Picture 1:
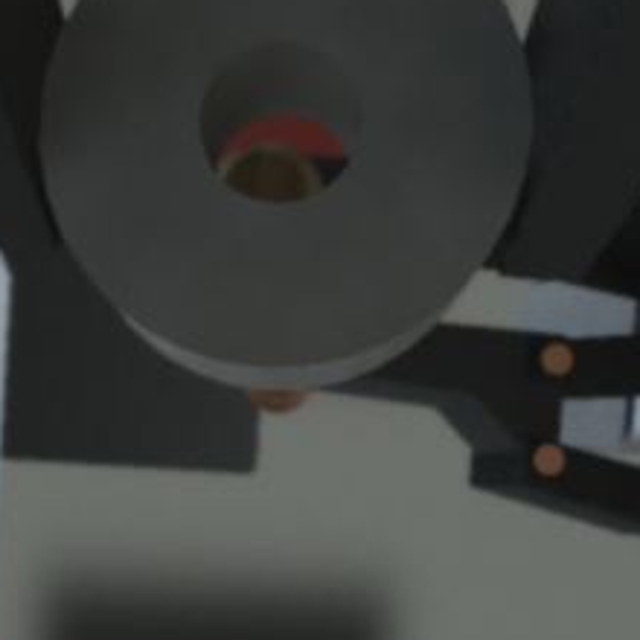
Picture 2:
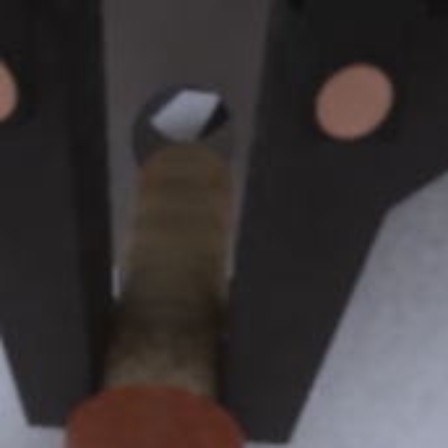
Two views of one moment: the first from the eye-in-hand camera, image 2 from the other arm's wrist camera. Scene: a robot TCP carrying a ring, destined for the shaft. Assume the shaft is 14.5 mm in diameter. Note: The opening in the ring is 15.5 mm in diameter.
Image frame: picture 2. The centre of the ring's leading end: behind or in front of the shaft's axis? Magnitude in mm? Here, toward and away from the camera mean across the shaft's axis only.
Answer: 2 mm in front

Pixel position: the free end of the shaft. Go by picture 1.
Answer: [263, 194]

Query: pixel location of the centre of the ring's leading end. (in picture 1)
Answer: [283, 182]

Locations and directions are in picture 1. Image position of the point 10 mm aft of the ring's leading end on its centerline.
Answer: [281, 143]

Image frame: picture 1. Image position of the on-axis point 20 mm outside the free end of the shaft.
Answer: [257, 117]

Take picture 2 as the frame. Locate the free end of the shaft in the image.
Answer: [185, 186]

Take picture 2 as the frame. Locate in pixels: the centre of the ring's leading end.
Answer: [182, 143]

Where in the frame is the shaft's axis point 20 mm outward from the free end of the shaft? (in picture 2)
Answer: [194, 108]

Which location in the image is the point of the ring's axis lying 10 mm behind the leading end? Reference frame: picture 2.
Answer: [188, 105]

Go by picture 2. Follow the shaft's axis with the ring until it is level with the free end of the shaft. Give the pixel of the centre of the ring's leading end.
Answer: [179, 169]

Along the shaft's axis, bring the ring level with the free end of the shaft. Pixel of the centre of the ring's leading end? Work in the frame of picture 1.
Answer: [283, 203]

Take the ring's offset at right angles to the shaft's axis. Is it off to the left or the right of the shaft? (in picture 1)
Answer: right
